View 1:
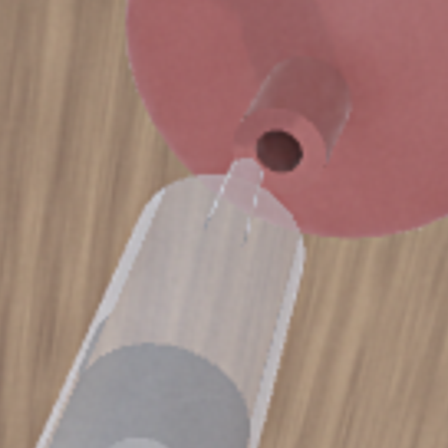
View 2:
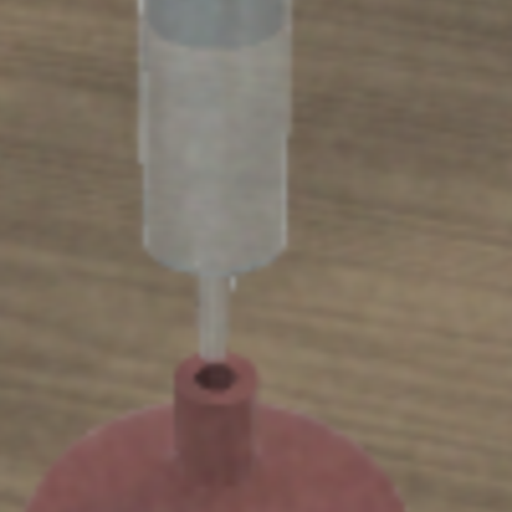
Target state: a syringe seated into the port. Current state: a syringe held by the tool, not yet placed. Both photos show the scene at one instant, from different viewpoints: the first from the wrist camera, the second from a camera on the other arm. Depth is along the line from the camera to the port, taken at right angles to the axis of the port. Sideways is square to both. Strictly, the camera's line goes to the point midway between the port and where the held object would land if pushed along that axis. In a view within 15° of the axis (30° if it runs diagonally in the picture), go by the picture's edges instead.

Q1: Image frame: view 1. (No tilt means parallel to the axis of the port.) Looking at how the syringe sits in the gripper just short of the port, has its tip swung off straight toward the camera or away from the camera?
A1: Its tip has swung 2.7° away from the camera.
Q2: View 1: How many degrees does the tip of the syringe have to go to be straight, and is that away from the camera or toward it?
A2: 2.7°, toward the camera
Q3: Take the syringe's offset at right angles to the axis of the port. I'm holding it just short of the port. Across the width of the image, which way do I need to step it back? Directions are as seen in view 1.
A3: To the right.
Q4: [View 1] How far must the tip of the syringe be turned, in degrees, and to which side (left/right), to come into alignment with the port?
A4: 4.6 degrees, right
